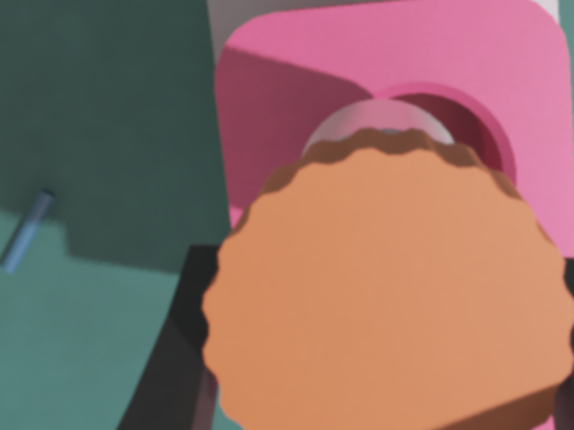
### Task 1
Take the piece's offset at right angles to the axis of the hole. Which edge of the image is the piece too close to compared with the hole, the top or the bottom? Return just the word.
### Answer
top

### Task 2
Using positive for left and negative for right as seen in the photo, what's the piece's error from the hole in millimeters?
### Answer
+6.5 mm
